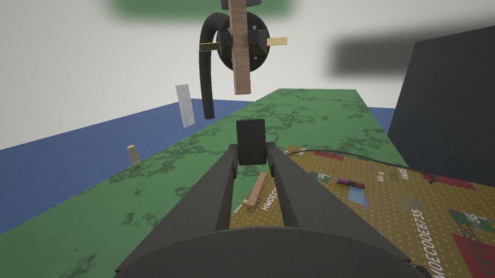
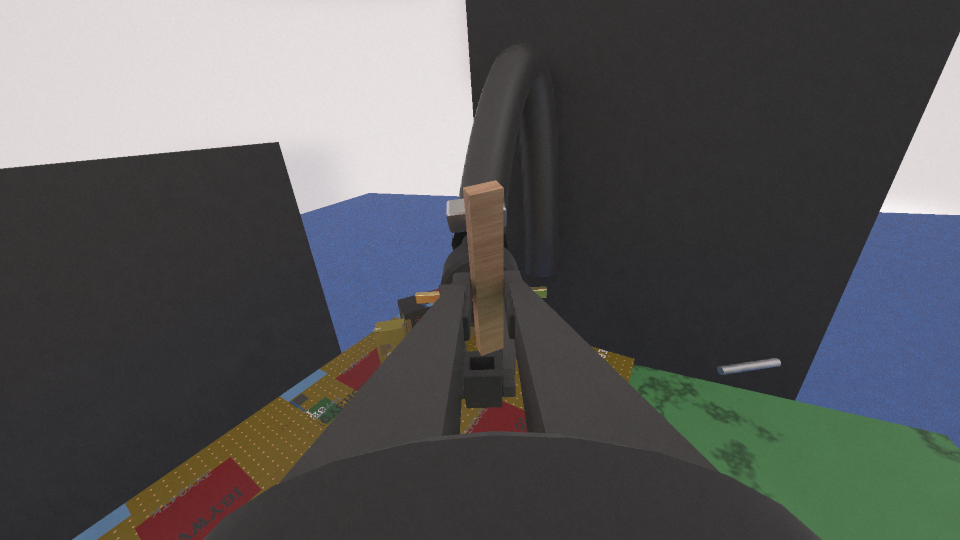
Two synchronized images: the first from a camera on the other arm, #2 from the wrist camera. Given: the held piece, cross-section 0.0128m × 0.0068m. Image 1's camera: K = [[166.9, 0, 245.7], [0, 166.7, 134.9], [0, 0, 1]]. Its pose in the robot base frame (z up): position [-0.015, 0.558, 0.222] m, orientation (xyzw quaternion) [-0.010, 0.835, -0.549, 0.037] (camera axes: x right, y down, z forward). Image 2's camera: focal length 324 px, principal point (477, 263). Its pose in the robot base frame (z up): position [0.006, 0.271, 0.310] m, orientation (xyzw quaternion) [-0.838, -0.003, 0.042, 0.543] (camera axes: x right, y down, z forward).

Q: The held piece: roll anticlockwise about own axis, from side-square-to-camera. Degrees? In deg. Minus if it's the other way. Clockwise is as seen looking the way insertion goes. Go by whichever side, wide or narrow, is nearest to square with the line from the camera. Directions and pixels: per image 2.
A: 21
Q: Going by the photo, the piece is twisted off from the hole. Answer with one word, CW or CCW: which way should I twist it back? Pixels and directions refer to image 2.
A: CW
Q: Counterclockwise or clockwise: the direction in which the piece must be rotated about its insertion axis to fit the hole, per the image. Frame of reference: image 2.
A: clockwise
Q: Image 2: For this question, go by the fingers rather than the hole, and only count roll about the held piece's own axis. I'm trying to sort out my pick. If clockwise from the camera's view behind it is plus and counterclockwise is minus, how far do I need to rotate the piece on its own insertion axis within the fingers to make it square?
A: 21°
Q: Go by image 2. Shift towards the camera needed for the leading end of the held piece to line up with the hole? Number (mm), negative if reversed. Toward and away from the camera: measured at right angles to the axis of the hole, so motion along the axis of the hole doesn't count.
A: -5
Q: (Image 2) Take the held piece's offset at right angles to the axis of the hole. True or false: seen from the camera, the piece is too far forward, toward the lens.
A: True
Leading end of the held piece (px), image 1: (242, 94)
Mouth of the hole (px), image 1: (250, 119)
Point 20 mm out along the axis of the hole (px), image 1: (249, 95)
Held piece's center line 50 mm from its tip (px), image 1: (239, 32)
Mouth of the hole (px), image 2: (481, 363)
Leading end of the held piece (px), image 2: (489, 347)
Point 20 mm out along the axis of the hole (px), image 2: (480, 342)
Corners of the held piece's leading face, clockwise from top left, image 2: (476, 346), (498, 338), (503, 348), (481, 356)
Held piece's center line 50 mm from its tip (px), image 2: (487, 278)
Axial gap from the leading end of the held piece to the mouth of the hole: 22 mm
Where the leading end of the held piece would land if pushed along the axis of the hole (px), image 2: (490, 370)
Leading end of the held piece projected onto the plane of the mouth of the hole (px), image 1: (244, 119)
